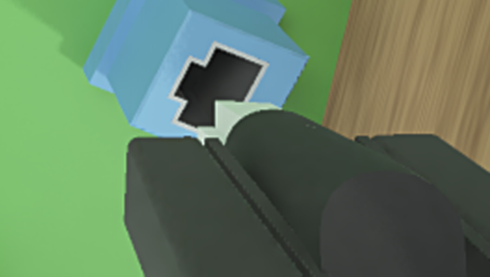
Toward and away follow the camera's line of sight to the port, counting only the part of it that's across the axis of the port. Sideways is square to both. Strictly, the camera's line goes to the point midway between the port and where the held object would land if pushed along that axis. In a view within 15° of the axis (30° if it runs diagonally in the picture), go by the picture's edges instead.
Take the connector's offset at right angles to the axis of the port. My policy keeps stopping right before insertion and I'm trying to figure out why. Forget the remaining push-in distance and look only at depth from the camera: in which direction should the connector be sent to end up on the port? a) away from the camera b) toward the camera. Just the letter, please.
a

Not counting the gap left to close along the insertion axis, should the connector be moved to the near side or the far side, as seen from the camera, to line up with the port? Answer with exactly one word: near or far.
far

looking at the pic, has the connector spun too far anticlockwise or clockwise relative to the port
anticlockwise

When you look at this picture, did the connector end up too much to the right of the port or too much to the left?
left

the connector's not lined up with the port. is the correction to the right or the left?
to the right

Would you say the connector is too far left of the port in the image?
Yes

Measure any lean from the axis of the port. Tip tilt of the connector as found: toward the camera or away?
As found, the tip is tilted 19° away from the camera.
